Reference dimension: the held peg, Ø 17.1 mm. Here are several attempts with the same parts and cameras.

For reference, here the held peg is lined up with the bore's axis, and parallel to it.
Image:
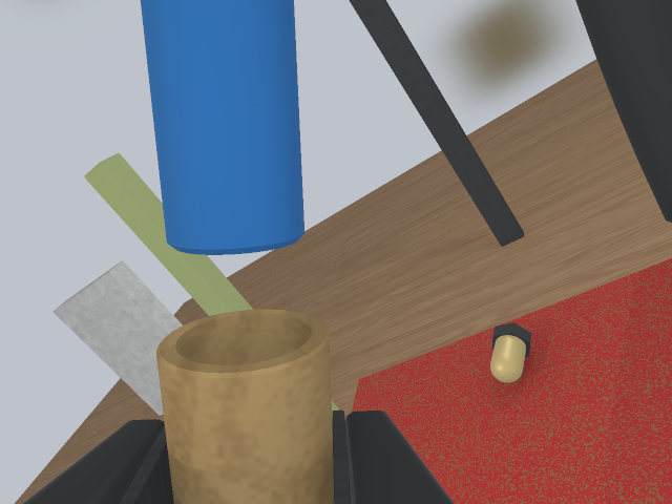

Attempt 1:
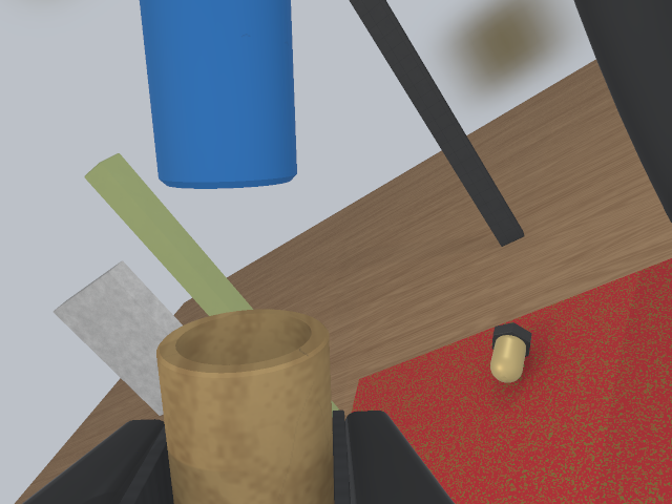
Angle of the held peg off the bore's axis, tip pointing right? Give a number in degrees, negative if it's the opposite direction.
0
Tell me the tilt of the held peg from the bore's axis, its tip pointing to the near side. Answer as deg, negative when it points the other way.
-2
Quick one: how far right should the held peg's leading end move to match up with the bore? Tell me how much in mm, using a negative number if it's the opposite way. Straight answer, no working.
0.4

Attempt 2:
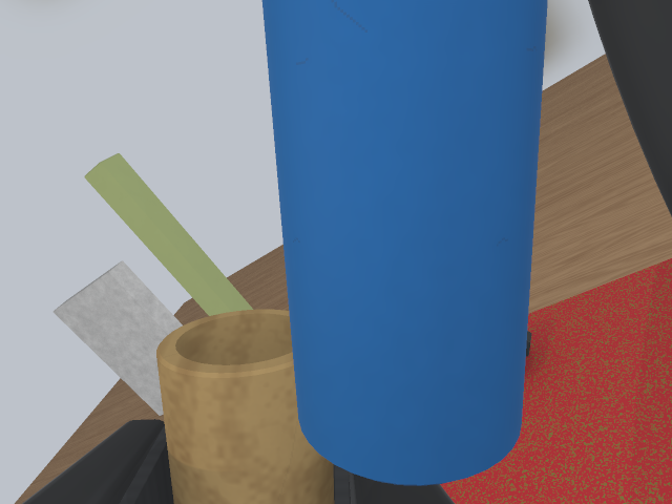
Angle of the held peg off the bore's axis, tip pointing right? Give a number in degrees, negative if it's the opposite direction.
2
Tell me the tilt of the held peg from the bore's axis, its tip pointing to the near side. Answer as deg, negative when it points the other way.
-4
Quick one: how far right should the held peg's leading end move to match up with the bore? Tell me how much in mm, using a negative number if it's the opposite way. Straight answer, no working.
-15.7

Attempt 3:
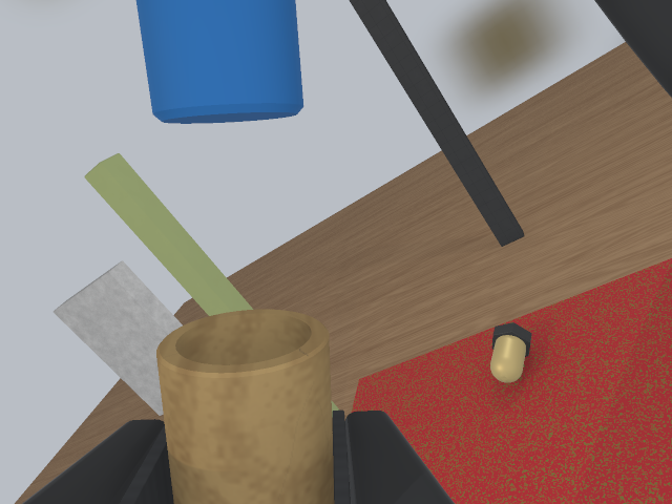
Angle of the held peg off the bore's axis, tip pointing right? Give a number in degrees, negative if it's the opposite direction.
2
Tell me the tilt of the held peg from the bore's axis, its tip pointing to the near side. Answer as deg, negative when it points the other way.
0
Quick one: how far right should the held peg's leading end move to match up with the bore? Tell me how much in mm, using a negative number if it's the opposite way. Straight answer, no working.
-0.3

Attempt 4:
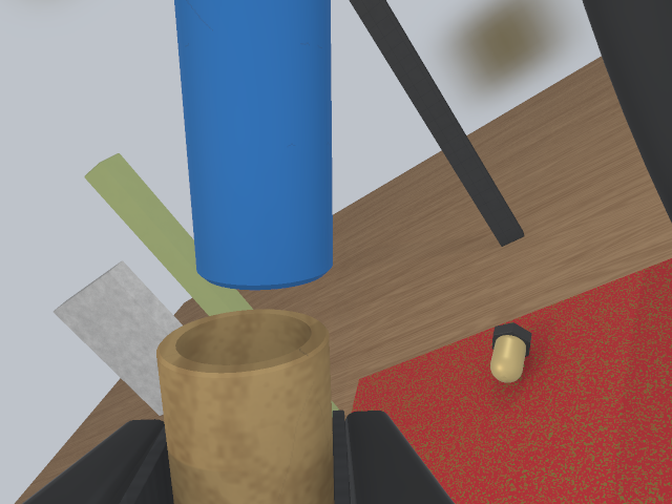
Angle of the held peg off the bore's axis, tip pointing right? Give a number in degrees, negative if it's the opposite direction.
-1
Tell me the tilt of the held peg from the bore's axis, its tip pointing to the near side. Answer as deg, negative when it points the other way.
-2
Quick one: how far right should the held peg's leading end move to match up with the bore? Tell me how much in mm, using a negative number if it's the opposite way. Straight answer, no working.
-3.3

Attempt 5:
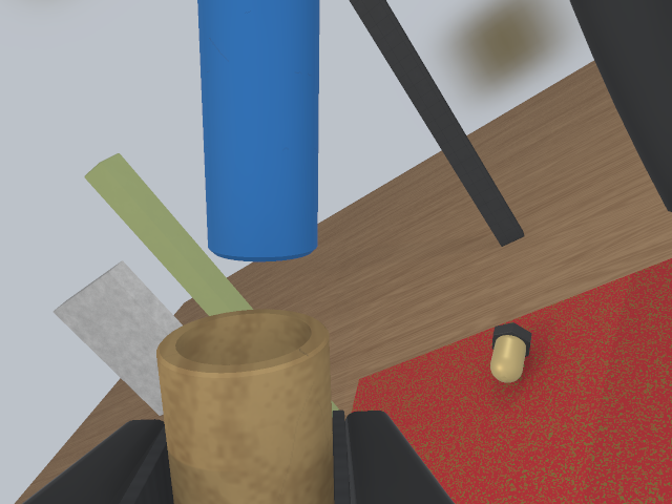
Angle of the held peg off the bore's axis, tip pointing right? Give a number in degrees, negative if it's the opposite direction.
-3
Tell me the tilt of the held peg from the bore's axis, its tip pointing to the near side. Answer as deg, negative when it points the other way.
-1
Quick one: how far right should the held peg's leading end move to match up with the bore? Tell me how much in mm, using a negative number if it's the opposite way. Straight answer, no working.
-3.5

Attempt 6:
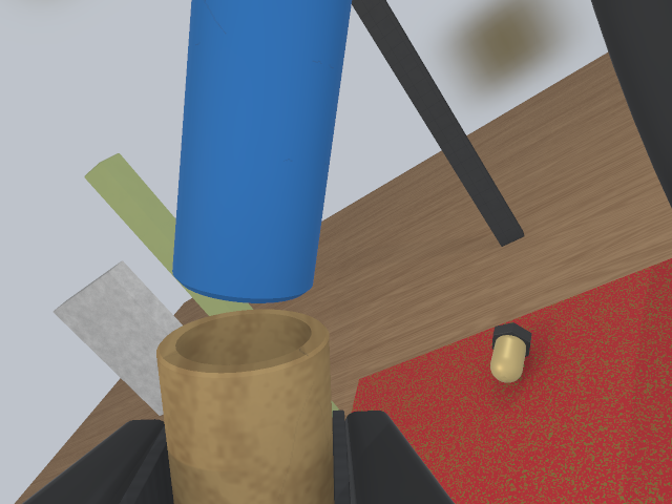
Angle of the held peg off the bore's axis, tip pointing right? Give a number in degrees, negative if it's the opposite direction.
-10
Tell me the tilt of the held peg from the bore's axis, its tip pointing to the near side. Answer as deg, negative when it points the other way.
-2
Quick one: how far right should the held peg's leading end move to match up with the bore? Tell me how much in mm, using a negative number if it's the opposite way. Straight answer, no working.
-0.4

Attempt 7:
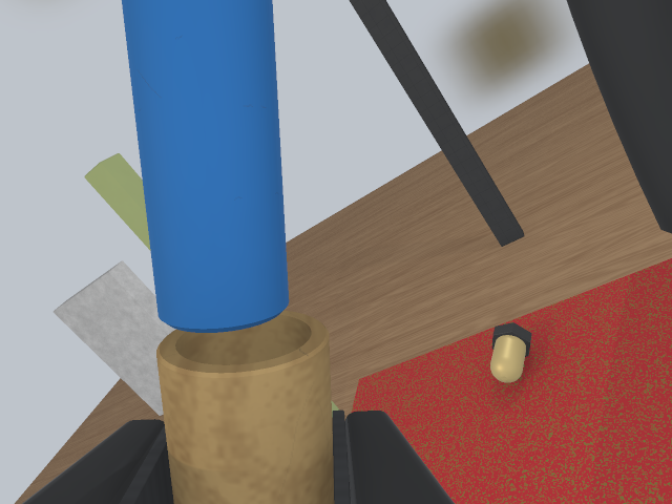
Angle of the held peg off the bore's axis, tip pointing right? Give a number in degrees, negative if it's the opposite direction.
0
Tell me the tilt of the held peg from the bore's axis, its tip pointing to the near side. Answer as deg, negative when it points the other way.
0
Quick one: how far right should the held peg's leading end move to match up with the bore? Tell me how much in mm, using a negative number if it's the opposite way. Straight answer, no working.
2.3
